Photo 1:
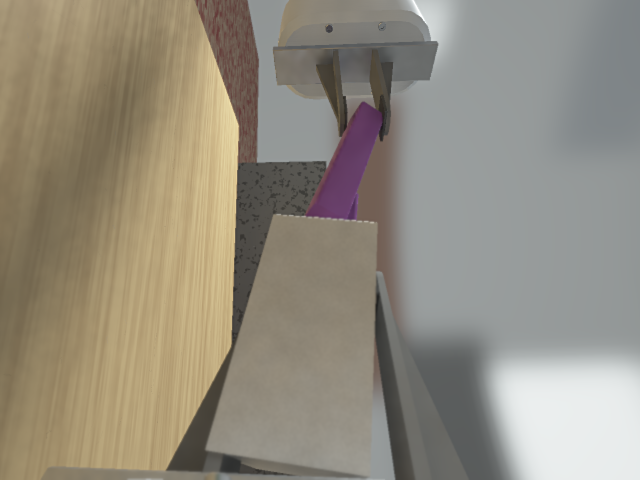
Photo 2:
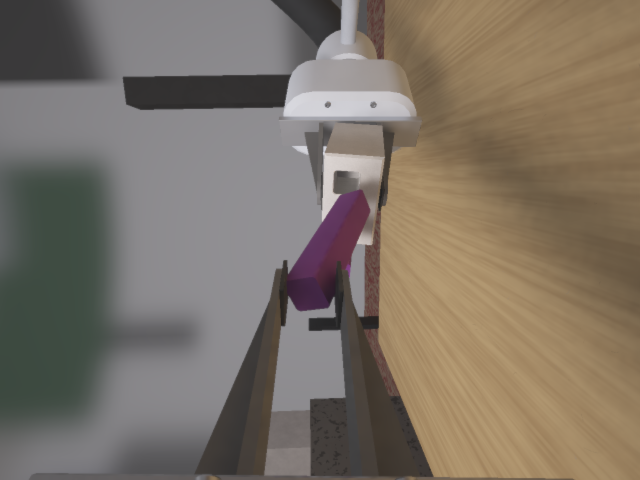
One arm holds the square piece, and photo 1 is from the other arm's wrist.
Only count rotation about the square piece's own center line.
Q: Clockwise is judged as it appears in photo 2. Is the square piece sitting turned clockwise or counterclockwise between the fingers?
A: Counterclockwise
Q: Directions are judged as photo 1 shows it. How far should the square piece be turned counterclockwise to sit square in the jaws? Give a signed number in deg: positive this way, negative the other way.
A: 27.1
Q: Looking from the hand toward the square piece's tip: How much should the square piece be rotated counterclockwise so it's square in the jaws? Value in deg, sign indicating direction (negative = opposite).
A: -27.1
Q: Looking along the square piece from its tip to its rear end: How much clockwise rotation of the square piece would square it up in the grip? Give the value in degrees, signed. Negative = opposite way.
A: -27.1
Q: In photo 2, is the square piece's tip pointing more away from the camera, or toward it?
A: Away
